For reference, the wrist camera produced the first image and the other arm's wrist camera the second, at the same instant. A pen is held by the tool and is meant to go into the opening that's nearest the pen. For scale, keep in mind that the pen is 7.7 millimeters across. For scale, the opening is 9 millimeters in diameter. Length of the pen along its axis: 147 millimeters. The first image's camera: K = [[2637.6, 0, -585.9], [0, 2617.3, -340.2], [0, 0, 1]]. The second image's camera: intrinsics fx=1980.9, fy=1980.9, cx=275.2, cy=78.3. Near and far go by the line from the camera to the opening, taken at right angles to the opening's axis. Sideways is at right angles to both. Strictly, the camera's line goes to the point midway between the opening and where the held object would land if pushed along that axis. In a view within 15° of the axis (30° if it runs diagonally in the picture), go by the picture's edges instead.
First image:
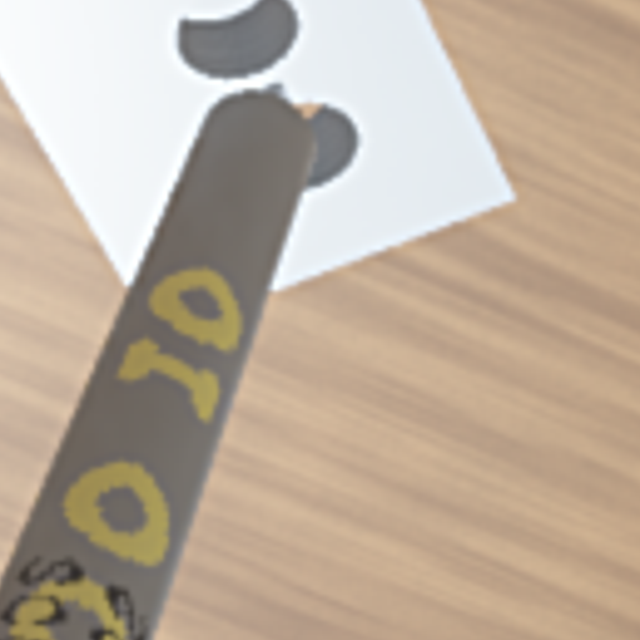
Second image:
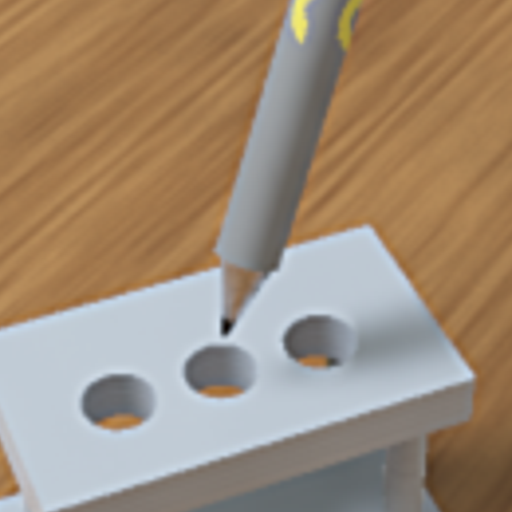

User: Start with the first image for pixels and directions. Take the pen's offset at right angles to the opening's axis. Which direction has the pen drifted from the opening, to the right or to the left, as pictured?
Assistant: It has drifted to the right.
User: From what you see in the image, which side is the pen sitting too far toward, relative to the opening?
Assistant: The right
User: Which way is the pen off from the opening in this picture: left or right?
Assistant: right
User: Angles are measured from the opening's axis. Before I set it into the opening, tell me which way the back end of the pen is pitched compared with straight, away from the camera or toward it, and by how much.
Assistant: Toward the camera by 24°
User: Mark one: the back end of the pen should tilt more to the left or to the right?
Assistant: right
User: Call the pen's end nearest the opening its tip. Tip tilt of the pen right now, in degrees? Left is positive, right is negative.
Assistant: -16°
